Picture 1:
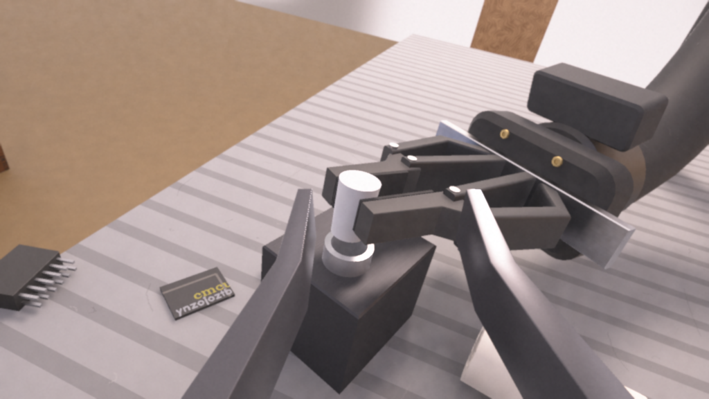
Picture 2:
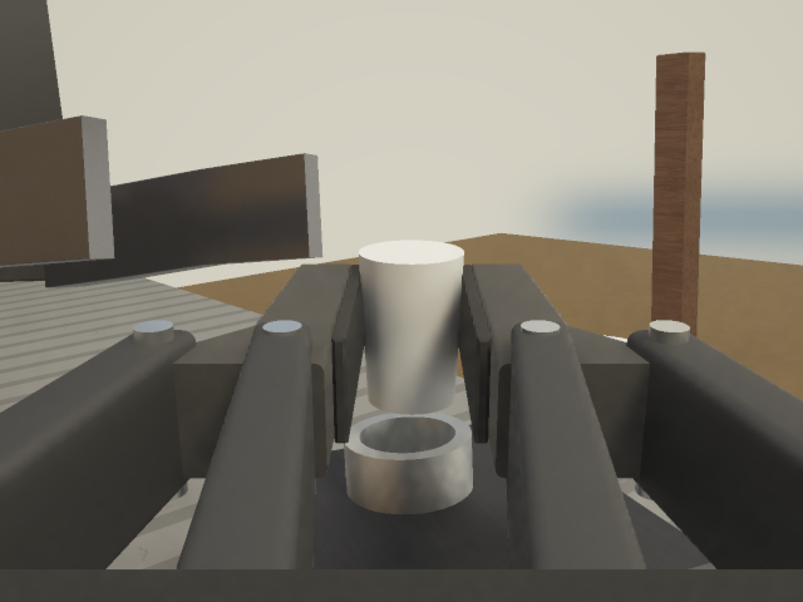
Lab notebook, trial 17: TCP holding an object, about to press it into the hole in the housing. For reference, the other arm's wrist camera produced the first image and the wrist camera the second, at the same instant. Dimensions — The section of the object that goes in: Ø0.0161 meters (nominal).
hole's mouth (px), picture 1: [349, 243]
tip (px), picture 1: [348, 232]
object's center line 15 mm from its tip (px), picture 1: [355, 202]
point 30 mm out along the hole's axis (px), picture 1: [361, 186]
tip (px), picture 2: [411, 396]
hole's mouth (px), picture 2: [407, 433]
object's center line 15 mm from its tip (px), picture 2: [411, 312]
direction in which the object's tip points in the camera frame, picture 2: [0.00, 0.96, 0.29]
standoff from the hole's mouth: 6 mm
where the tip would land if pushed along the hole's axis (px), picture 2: [413, 430]
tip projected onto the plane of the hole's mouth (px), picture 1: [345, 243]
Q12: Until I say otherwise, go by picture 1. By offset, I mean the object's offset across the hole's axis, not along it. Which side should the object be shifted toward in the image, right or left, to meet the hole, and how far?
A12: Right, 2 mm
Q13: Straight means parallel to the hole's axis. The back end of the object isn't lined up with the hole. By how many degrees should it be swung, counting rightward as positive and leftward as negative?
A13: -1.8°
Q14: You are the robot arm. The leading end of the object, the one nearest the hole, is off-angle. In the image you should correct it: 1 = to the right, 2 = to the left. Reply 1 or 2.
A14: 1
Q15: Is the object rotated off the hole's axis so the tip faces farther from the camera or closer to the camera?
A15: closer
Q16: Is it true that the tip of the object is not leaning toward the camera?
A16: No
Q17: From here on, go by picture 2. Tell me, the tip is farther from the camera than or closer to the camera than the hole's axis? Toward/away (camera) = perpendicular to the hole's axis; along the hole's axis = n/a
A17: farther
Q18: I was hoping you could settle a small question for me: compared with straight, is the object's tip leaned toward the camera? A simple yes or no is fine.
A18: No
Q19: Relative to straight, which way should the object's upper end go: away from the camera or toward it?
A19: Its upper end should go away from the camera.
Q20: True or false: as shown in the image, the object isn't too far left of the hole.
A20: True
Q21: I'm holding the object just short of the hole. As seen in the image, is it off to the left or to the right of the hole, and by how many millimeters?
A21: To the right, 1 mm
